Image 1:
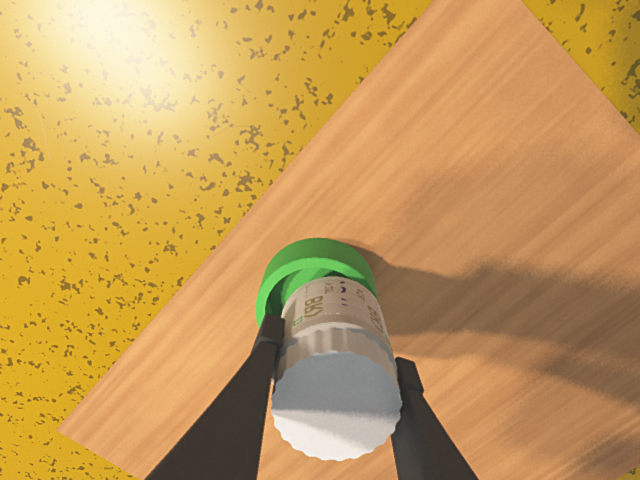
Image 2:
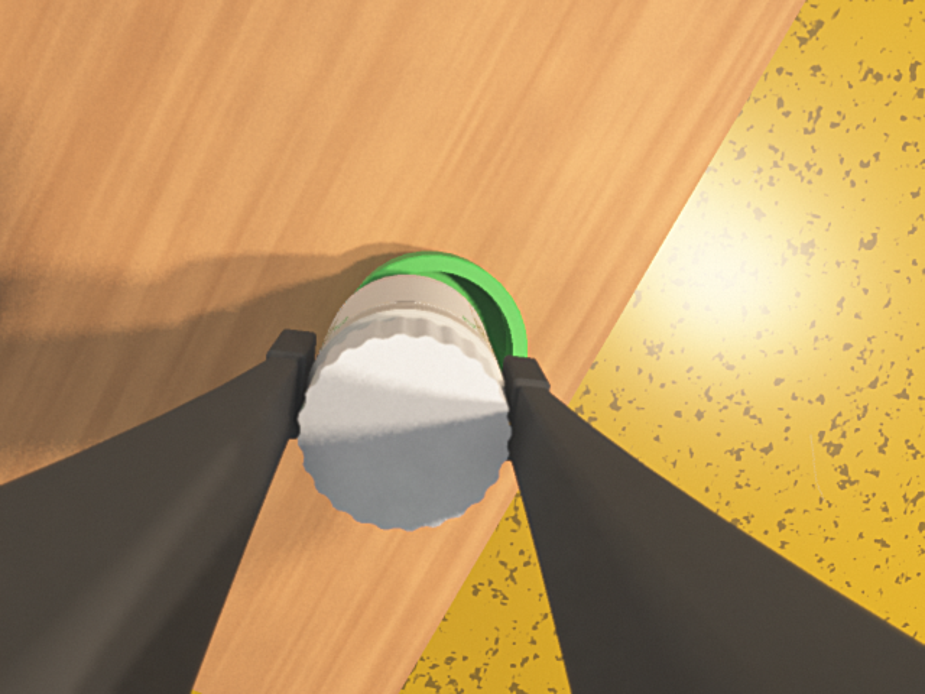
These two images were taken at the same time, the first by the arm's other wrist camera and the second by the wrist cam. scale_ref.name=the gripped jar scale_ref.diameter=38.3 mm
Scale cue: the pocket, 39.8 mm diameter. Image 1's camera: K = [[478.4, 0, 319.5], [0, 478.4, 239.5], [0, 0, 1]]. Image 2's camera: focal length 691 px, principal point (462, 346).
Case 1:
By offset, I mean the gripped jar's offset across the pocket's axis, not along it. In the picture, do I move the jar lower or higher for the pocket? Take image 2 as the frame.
Move it lower in the picture.
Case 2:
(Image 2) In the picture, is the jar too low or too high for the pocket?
It's too high in the picture.
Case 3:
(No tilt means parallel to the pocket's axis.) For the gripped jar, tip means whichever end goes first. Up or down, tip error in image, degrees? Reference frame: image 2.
Up 5°
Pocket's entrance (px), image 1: (316, 314)
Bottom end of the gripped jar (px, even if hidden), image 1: (331, 321)
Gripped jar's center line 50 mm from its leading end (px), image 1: (336, 405)
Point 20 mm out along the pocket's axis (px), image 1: (314, 345)
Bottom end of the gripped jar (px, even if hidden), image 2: (407, 351)
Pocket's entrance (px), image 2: (432, 352)
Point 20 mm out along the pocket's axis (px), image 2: (435, 370)
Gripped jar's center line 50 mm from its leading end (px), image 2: (405, 434)
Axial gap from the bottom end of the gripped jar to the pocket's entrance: 1.8 mm
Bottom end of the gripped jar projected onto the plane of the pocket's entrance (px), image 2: (407, 349)
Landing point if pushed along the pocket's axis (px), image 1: (331, 318)
